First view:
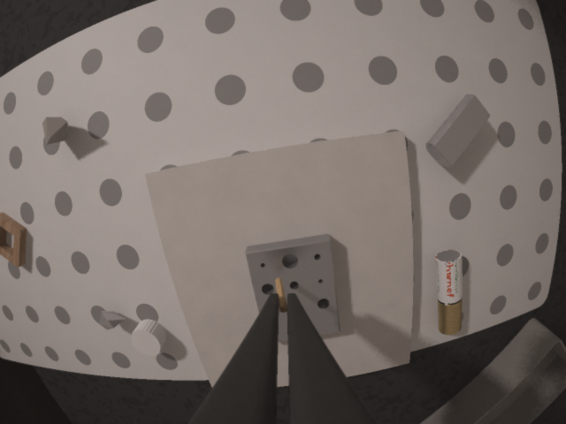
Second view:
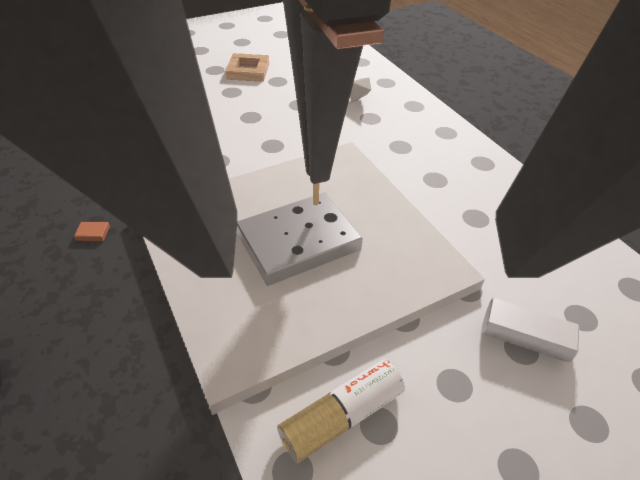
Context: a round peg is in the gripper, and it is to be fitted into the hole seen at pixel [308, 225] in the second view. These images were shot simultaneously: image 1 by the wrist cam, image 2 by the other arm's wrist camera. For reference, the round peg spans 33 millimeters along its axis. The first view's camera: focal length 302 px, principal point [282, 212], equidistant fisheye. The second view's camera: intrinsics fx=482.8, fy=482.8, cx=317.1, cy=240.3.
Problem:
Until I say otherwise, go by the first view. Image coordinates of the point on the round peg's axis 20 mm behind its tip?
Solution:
[281, 297]
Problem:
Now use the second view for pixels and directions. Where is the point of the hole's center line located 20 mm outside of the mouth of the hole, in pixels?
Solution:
[309, 204]
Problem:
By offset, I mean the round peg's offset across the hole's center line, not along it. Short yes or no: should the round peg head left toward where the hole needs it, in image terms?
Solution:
Yes
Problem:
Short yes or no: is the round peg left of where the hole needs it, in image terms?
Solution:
No
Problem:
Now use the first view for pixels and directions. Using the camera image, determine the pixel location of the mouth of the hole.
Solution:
[294, 285]
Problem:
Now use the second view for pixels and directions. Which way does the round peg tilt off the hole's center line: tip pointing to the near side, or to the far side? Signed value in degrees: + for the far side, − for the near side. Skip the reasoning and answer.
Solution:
6
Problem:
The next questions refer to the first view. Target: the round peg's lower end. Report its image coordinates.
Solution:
[278, 280]
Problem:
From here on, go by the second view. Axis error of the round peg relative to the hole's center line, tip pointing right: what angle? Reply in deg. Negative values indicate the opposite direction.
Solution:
0
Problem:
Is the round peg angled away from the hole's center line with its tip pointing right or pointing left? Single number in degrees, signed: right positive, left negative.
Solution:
0
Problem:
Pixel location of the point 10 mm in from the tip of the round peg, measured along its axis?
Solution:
[316, 193]
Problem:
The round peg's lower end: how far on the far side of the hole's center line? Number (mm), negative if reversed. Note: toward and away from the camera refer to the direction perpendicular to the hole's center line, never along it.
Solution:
12.1
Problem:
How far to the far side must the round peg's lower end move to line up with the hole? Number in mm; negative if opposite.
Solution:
-12.1
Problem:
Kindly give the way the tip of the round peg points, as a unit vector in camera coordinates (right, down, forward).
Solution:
[-0.02, 0.61, 0.79]
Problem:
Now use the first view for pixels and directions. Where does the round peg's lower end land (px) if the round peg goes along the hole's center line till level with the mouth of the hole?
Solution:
[278, 274]
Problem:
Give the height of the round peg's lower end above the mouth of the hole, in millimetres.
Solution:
9.4
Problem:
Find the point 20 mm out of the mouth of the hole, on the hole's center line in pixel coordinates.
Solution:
[295, 300]
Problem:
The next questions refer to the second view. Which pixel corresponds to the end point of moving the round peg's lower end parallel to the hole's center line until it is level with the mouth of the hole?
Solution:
[315, 213]
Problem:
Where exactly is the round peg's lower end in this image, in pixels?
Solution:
[315, 203]
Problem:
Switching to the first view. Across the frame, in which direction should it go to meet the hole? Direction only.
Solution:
right
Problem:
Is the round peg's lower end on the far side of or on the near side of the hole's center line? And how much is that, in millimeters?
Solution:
8.5 mm to the near side
